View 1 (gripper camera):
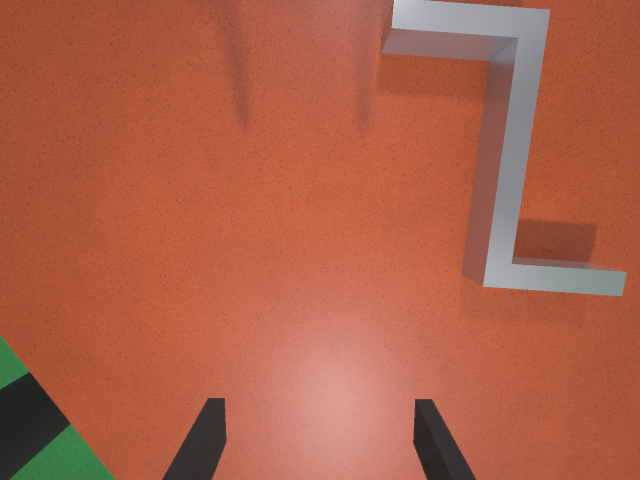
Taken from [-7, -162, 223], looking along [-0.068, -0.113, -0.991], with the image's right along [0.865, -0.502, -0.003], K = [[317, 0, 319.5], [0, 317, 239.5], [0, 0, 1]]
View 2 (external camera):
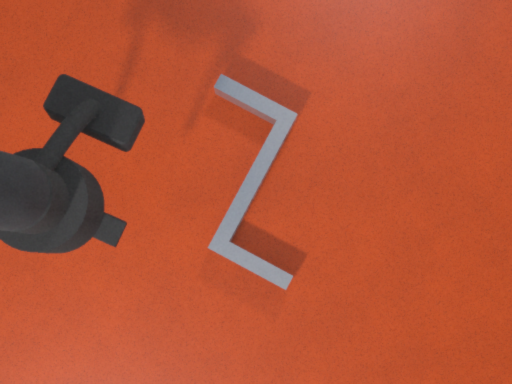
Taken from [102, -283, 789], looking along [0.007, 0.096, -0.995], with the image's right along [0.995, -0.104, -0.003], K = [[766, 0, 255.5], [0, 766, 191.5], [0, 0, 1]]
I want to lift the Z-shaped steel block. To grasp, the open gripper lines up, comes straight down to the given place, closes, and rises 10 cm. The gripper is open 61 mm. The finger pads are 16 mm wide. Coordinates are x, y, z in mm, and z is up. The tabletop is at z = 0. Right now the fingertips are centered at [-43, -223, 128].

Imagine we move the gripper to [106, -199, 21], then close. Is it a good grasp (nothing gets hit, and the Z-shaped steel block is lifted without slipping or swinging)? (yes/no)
yes

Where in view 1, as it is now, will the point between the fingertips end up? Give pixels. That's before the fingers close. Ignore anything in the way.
[506, 158]

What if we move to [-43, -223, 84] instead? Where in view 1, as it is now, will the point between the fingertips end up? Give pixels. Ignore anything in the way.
[319, 352]

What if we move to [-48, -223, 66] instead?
[311, 340]

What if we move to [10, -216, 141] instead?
[473, 340]

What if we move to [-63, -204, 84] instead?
[260, 339]

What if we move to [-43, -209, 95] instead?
[302, 337]

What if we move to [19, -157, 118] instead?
[382, 145]

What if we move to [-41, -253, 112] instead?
[360, 447]

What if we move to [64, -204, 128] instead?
[596, 203]
